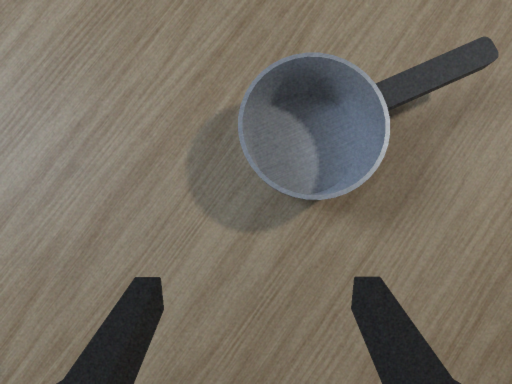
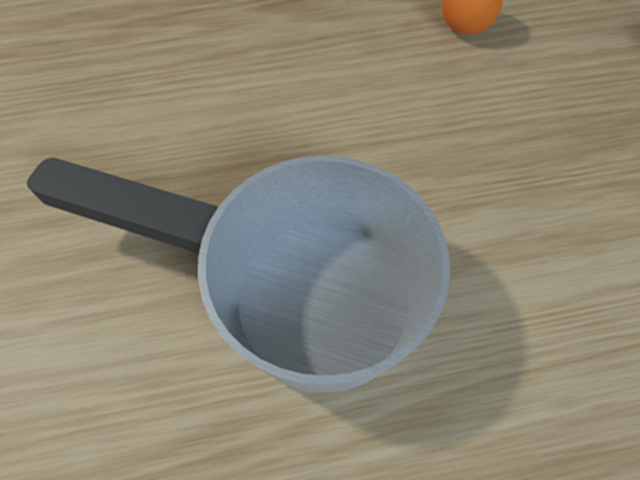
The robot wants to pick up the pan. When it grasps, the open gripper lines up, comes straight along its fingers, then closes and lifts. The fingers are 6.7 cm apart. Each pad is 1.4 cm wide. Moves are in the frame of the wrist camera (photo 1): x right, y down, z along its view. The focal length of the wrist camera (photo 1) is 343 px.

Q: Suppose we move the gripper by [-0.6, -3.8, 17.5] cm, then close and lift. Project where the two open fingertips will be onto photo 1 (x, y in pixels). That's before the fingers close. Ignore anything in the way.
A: [211, 189] and [288, 189]

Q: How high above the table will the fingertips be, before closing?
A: 1.9 cm

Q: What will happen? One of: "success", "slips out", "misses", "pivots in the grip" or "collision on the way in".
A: collision on the way in

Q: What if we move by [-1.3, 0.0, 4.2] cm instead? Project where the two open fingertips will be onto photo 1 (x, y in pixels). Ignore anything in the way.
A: [160, 267] and [300, 267]

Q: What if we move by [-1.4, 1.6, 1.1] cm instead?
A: [133, 328] and [308, 327]
